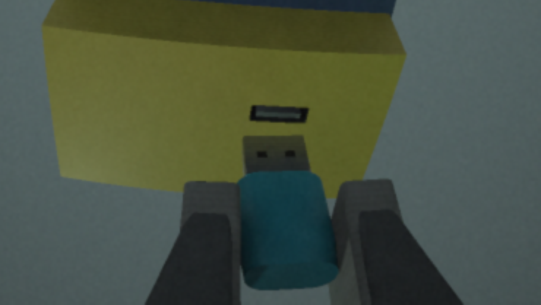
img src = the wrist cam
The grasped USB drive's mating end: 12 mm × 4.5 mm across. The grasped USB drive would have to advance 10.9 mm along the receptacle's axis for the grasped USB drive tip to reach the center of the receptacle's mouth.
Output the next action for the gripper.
Tilt the grasped USB drive's tail end 3° left and 5° away from the camera, pivoting on its leading end. Roll it 3° clockwise, as seen from its tail end. Shift the grasped USB drive 1.9 mm right and 2.6 mm away from the camera. Then guide it straight in.
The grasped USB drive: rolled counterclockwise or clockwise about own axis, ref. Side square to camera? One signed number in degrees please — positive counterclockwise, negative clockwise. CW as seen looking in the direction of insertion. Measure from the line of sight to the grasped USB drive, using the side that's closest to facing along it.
-10
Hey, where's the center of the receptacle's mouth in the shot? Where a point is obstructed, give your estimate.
(279, 114)
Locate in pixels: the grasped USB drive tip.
(272, 143)
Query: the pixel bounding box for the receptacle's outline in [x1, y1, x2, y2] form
[248, 104, 309, 123]
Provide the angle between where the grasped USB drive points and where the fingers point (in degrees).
6
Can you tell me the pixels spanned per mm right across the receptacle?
4.7
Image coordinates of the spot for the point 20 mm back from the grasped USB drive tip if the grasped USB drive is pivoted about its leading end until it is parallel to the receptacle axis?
(278, 224)
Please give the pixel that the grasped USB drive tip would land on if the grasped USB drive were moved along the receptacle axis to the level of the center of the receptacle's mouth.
(269, 106)
